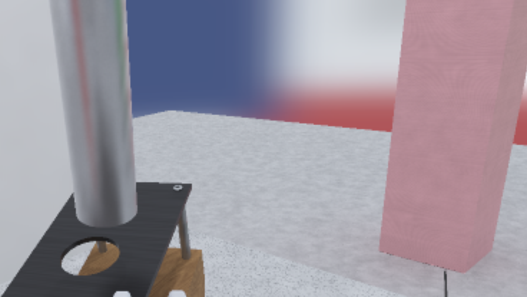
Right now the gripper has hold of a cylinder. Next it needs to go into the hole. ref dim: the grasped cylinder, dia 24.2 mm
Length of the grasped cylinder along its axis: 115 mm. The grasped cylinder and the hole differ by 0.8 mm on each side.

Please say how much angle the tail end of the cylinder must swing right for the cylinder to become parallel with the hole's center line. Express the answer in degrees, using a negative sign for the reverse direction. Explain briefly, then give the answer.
Tip at x=106, y=211
50 mm back along its center line: x=95, y=86
If it were straight, that would be at x=79, y=90
The difference has a component of 16.5 px right
At about 2.92 px/mm, that's 16.5 / 2.92 = 5.7 mm
Its tail end leans asin(5.7 / 50) = 7° that way, so its tip points left
Final answer: -7
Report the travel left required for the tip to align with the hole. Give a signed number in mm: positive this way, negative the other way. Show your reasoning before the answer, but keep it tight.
Tip at x=106, y=211, hole at x=89, y=255
Gap along the axis ≈ 22.5 mm
Pushed straight in, it lands at x=116, y=254
Its miss has a component of 26.3 px right
Scale that way ≈ 2.37 px/mm
Offset = 26.3 / 2.37 = 11.1 mm
Final answer: 11.1
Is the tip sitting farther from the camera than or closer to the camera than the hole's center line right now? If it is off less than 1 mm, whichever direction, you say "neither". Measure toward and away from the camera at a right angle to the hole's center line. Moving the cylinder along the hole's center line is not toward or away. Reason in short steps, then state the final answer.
Tip at x=106, y=211, hole at x=89, y=255
Gap along the axis ≈ 22.5 mm
Pushed straight in, it lands at x=116, y=254
Its miss has a component of 6.2 px closer to the camera
Scale that way ≈ 1.44 px/mm
Offset = 6.2 / 1.44 = 4.3 mm
Final answer: closer
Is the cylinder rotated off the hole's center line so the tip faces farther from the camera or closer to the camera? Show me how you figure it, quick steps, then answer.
If it were straight, the cylinder would be seen about 57° from end-on
It's seen about 59° from end-on
Its tail end leans 59 - 57 = 2° farther from the camera, so its tip points closer to the camera
Final answer: closer
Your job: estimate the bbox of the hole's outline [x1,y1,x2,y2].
[60, 236, 119, 275]
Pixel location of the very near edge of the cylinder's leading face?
x=111, y=226
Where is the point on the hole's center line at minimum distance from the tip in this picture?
x=78, y=211
